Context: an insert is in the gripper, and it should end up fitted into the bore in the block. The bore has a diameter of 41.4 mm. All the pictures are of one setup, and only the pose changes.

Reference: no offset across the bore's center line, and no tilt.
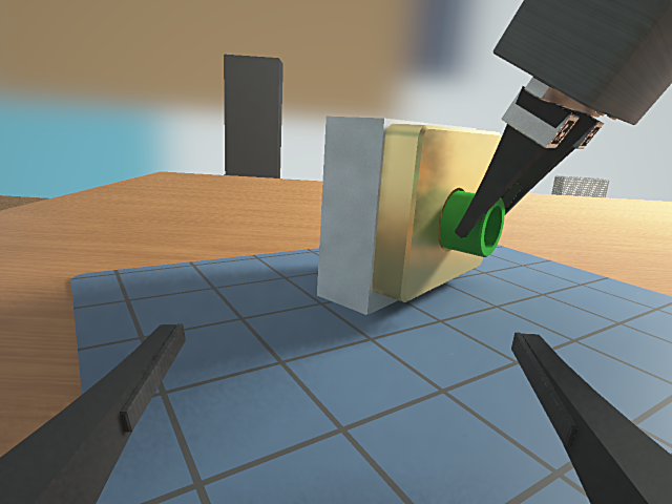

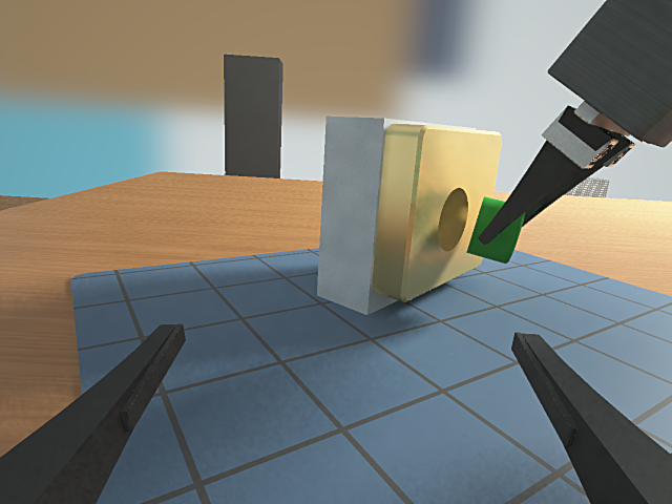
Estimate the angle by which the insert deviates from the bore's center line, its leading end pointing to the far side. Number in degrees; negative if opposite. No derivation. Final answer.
-21
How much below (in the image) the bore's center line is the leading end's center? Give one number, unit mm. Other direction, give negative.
+0.4
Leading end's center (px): [475, 224]
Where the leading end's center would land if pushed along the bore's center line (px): [459, 221]

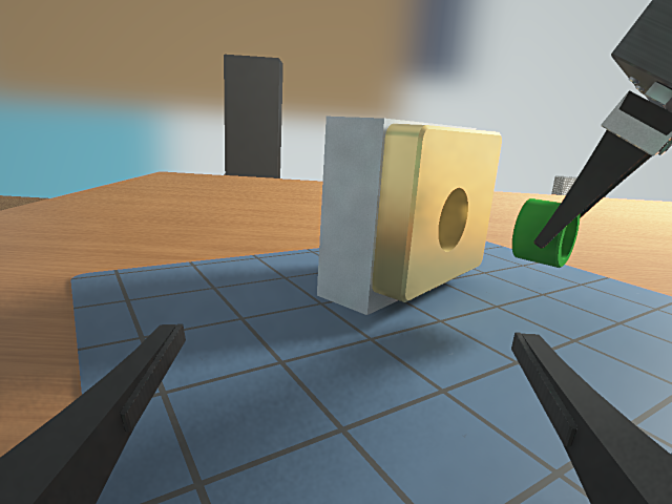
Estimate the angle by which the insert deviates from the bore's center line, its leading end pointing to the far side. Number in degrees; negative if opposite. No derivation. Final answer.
+2
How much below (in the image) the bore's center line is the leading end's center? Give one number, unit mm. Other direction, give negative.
-3.0
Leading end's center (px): [524, 228]
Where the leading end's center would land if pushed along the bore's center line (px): [465, 217]

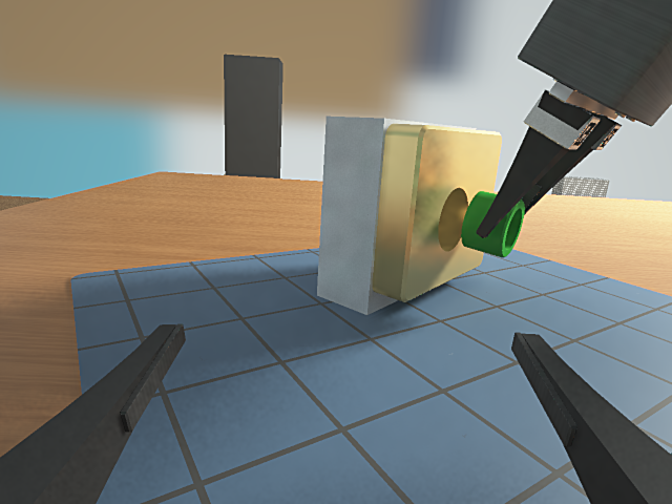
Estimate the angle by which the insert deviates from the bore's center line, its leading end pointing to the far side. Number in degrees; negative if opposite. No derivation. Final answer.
-3
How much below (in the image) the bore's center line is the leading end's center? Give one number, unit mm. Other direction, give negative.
-2.8
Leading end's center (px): [474, 219]
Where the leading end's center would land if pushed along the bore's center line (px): [462, 217]

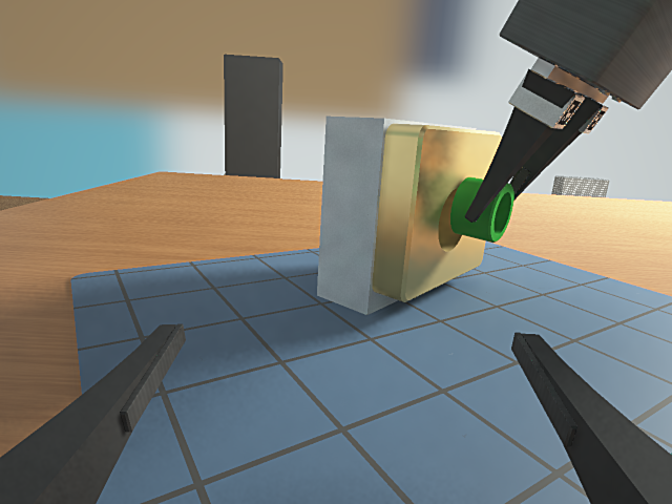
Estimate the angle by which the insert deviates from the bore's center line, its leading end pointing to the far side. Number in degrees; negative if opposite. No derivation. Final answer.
-1
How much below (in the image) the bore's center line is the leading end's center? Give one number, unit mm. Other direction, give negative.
-10.1
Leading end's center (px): [463, 205]
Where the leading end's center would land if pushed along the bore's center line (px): [462, 205]

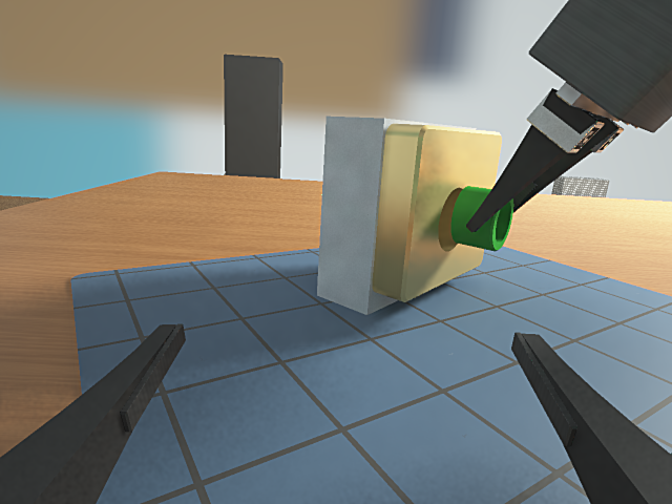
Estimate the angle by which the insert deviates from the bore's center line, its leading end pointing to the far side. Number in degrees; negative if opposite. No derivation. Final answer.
-2
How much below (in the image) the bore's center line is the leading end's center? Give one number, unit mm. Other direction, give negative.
-4.3
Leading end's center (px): [463, 214]
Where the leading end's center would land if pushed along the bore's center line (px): [459, 214]

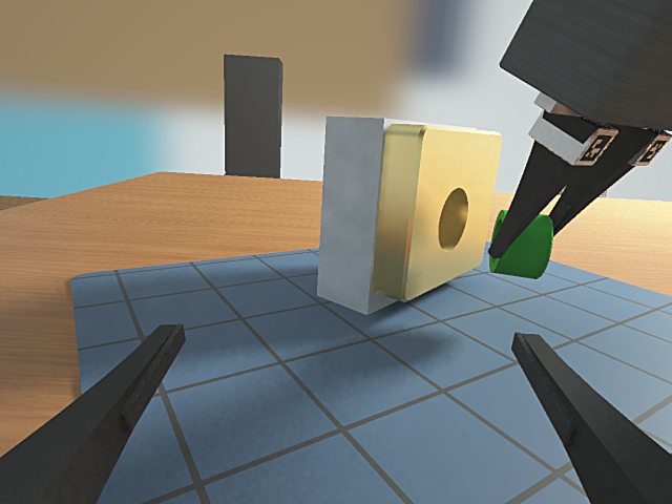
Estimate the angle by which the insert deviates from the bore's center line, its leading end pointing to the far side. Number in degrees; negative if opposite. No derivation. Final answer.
-28
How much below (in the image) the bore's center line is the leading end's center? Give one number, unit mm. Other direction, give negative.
+7.5
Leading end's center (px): [496, 241]
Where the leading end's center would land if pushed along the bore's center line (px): [448, 230]

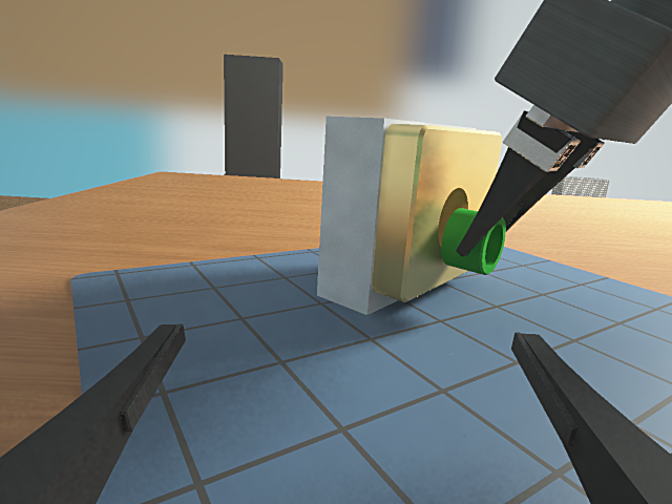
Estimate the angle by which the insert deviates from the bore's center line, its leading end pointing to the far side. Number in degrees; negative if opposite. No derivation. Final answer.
0
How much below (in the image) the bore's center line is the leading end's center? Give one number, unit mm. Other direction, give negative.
+10.5
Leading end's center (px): [455, 237]
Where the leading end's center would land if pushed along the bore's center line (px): [451, 236]
